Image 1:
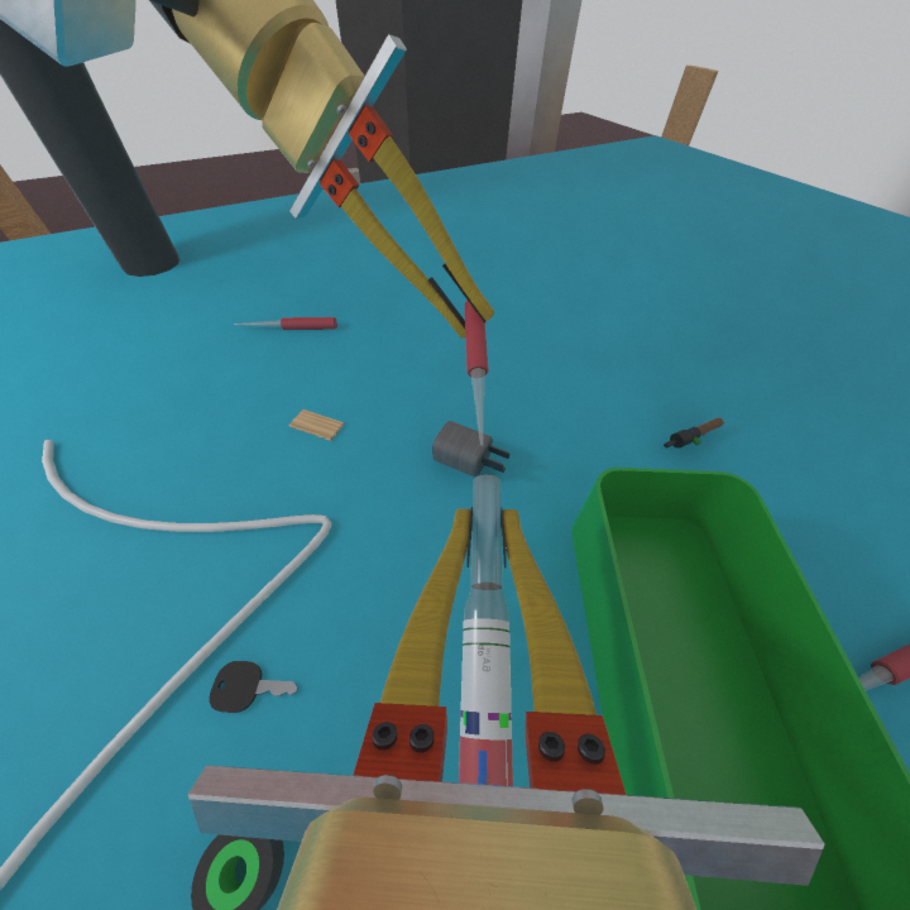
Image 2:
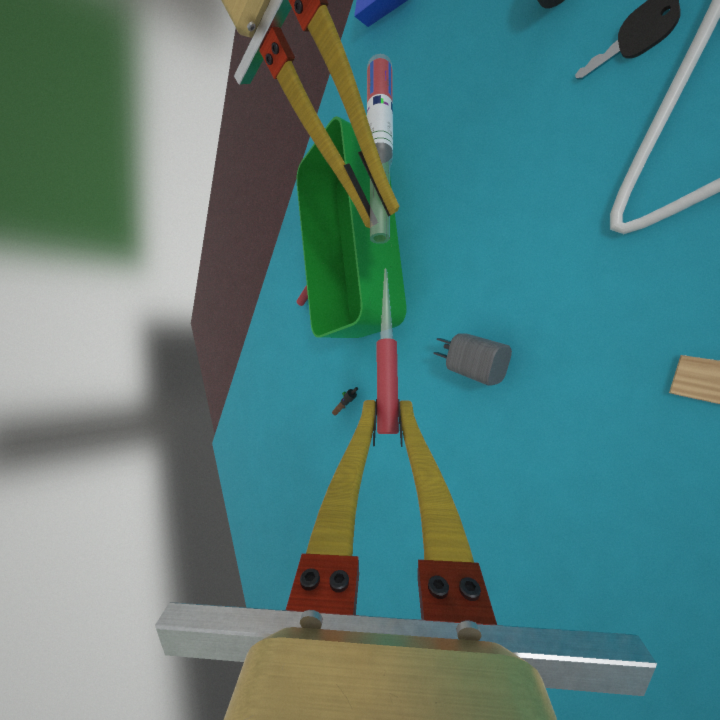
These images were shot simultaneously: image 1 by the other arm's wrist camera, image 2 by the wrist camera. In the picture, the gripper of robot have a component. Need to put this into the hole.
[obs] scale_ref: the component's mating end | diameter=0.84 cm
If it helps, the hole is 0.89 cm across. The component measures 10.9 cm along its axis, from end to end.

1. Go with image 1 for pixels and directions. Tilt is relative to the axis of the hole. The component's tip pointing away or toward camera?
away

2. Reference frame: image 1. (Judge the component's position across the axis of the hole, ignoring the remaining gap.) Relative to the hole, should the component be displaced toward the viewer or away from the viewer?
Toward the viewer

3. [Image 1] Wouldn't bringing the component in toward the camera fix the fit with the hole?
Yes

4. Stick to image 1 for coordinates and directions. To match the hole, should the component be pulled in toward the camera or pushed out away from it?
Pulled in

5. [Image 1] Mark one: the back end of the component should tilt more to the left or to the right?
right

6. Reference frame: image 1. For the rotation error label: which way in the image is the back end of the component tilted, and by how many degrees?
Left, 3°

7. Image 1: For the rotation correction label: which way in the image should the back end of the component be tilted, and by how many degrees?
Right, 3°

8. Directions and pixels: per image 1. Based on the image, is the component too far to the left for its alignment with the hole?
Yes

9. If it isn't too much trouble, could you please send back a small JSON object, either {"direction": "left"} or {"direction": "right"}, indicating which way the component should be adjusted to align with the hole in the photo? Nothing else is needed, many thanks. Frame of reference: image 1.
{"direction": "right"}
